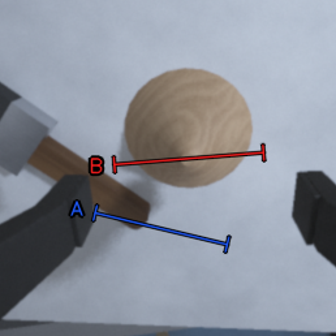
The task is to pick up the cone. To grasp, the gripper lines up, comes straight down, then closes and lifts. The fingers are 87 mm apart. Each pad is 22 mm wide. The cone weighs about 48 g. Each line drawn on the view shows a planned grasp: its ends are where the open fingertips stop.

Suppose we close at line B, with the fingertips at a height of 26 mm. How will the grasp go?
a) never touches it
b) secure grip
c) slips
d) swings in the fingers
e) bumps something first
c
